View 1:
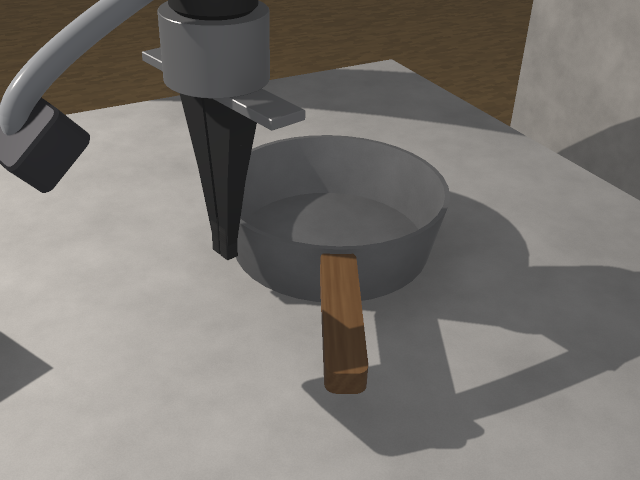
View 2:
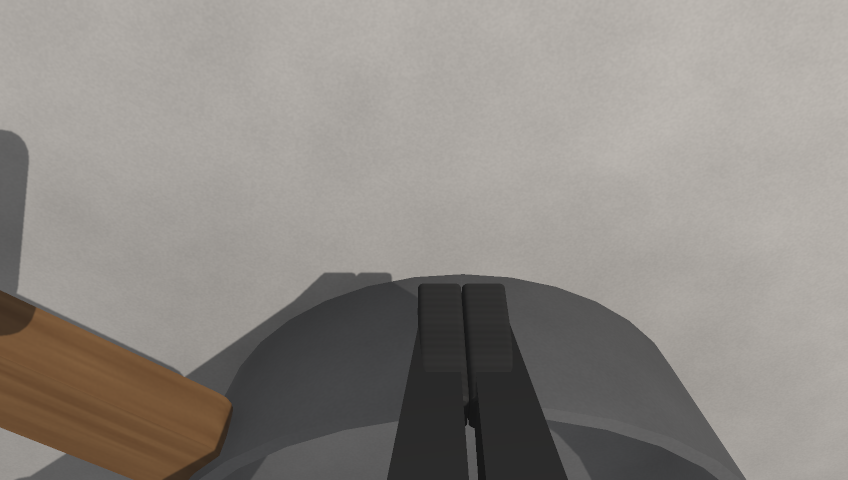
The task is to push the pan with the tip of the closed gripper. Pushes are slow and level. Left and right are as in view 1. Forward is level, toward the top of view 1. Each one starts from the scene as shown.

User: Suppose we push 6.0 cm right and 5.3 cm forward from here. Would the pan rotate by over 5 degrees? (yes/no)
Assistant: no

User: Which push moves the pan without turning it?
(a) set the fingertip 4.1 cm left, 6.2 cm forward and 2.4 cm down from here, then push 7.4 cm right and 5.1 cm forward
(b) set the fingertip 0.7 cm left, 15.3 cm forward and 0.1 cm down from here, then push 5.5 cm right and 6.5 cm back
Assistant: (b)
